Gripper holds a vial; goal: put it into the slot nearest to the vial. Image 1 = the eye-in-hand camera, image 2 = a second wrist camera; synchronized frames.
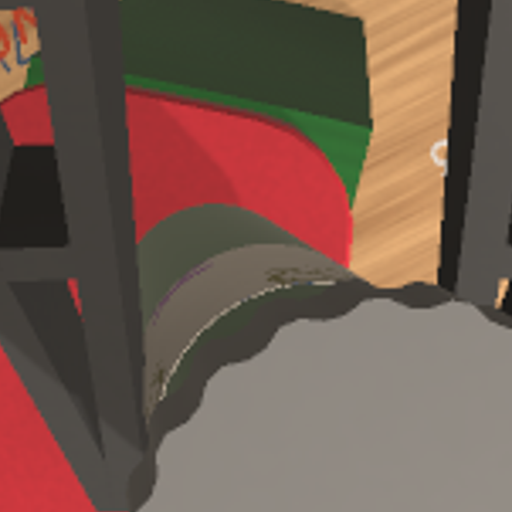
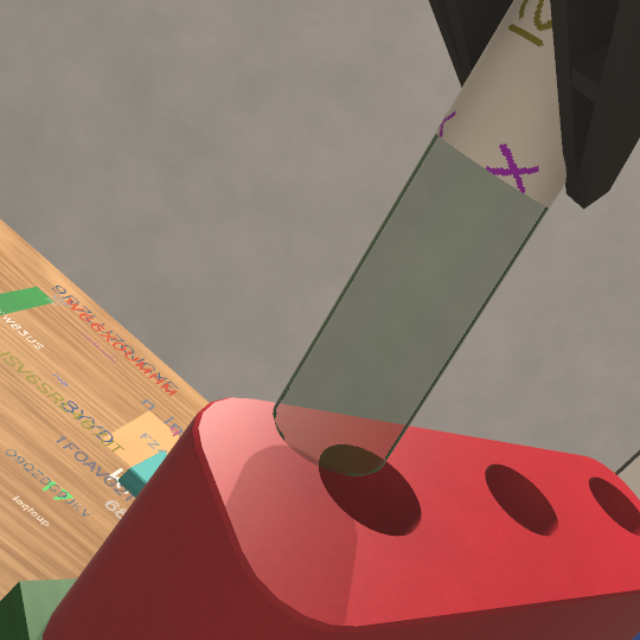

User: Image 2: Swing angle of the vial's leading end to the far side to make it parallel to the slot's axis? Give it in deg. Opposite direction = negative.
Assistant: +3
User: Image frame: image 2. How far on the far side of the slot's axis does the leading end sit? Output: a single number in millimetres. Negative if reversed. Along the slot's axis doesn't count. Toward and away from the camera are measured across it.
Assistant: -3.3
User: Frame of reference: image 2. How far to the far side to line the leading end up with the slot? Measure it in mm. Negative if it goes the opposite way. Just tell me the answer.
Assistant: +3.3
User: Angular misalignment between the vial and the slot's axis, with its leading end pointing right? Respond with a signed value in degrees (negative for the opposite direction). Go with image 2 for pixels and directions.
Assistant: +7
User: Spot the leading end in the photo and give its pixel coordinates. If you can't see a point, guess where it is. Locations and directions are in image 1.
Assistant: x=213, y=293
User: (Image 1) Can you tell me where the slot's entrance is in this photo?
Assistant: x=146, y=364
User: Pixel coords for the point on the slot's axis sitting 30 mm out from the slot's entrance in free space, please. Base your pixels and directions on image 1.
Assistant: x=109, y=436
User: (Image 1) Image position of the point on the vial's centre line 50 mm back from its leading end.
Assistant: x=291, y=404
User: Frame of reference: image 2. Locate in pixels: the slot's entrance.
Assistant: x=371, y=488
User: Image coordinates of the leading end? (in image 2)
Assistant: x=327, y=440
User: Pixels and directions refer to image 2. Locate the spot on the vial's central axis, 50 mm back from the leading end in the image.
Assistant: x=542, y=91
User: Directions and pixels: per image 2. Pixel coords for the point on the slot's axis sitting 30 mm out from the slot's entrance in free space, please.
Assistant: x=512, y=321
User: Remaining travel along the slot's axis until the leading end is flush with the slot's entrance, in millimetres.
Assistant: 3.5 mm
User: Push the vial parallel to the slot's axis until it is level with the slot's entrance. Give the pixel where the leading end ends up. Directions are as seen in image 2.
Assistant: x=311, y=459
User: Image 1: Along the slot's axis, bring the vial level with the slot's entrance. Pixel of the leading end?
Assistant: x=215, y=288
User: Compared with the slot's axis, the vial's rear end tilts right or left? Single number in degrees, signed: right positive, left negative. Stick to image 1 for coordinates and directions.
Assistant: +7
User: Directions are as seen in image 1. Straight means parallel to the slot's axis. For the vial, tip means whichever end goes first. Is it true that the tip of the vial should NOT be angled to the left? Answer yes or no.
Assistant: yes
